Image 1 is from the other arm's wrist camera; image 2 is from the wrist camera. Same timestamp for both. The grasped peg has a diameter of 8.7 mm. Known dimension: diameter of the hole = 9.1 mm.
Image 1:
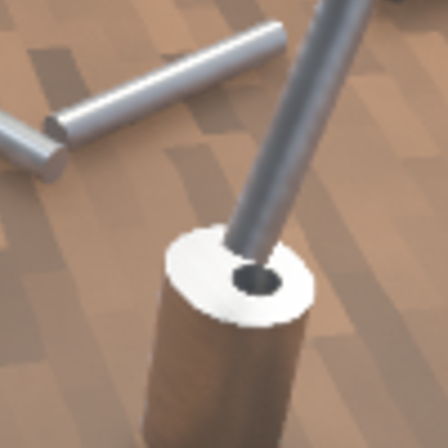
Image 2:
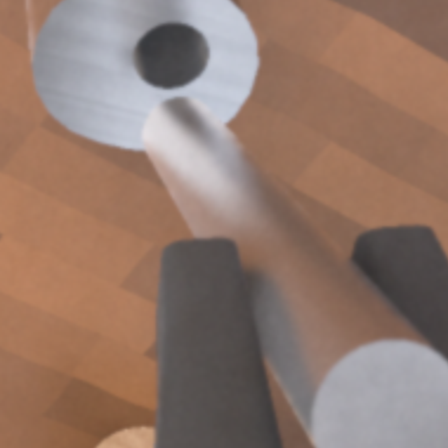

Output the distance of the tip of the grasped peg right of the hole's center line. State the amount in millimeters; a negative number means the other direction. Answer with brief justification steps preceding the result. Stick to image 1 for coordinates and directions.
Tip at (245, 251), hole at (256, 280)
Gap along the axis ≈ 8.5 mm
Pushed straight in, it lands at (237, 292)
Its miss has a component of 16.2 px left
Scale that way ≈ 5.99 px/mm
Offset = 16.2 / 5.99 = 2.7 mm
So: -2.7

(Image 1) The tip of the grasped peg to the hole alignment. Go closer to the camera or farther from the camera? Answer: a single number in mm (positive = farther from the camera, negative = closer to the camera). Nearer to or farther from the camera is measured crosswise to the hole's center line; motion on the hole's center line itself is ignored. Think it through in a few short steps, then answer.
Image 1: tip at (245, 251), hole at (256, 280)
Image 2: tip at (181, 134), hole at (171, 56)
Let g be the gap along the axis, d the offset away from image 1's camera, and s the offset to the right in image 1
s ≈ -2.7 mm
In image 1 it looks 4.1 mm out along the axis: 0.79 g + 0.61 d = 4.1
In image 2 it looks 8.7 mm out along the axis: 0.54 g - 0.81 d - 0.23 s = 8.7
Solving: g = 8.5 mm, d = -4.3 mm
So: 4.3

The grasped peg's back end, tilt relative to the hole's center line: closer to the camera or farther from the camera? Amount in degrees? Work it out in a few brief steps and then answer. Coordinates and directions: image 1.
If it were straight, the grasped peg would be seen about 53° from end-on
It's seen about 73° from end-on
Its back end leans 73 - 53 = 20° farther from the camera, so its tip points closer to the camera
So: farther, 20°

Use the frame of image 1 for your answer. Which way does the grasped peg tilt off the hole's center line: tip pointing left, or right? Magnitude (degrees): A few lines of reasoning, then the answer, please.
Tip at (245, 251)
30 mm back along its center line: (315, 80)
If it were straight, that would be at (274, 94)
The difference has a component of 39.0 px right
At about 6.52 px/mm, that's 39.0 / 6.52 = 6.0 mm
Its back end leans asin(6.0 / 30) = 12° that way, so its tip points left
So: left, 12°
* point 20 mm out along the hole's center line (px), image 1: (275, 182)
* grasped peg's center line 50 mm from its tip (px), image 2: (294, 288)
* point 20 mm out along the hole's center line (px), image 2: (201, 158)
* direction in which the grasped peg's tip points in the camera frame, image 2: [-0.09, -0.06, 0.99]
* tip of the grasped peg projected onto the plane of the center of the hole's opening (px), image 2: (169, 93)
